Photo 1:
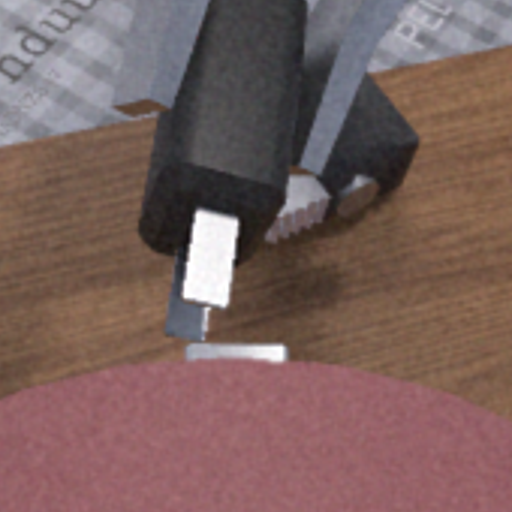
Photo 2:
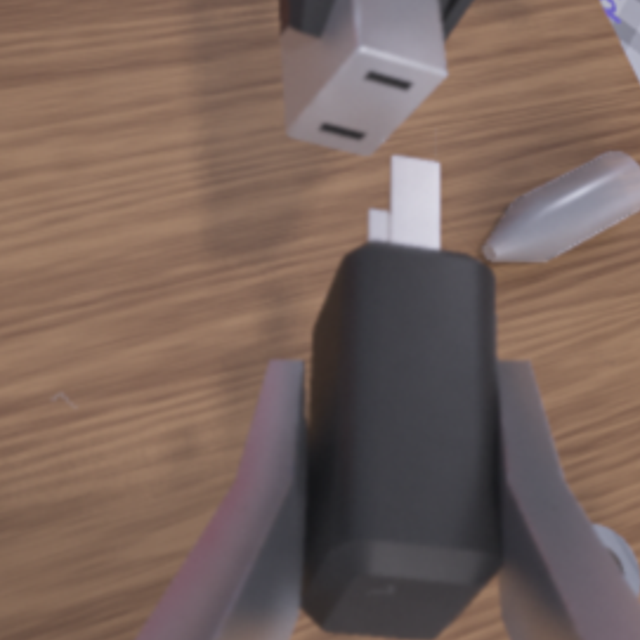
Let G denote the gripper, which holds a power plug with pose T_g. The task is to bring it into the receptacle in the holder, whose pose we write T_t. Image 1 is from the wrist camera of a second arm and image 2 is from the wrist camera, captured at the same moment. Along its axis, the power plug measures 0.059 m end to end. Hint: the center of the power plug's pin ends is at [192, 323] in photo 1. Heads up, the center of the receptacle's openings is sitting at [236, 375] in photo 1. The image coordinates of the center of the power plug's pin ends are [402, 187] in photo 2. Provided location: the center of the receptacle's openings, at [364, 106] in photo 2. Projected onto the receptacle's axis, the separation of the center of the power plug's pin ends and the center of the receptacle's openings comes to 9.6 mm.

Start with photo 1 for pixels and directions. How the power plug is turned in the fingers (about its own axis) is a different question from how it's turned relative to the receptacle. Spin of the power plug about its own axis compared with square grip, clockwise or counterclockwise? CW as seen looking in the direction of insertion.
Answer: Clockwise
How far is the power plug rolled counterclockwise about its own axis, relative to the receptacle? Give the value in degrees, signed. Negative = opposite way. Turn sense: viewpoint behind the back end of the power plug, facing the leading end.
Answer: 16
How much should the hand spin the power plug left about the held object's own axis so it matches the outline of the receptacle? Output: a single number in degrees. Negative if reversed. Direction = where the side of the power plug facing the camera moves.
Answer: 16
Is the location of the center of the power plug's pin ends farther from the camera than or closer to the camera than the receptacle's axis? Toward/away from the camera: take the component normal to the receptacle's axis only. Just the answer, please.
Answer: Farther
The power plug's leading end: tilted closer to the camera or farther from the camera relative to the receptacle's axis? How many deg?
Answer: 0 degrees
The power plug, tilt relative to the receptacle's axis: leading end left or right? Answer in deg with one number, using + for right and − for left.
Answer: -6
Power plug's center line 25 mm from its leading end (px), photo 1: [213, 182]
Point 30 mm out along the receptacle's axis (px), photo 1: [237, 197]
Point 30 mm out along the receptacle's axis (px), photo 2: [382, 304]
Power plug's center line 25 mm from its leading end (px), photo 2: [400, 350]
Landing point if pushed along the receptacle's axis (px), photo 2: [396, 128]
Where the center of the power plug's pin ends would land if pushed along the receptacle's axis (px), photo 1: [191, 382]
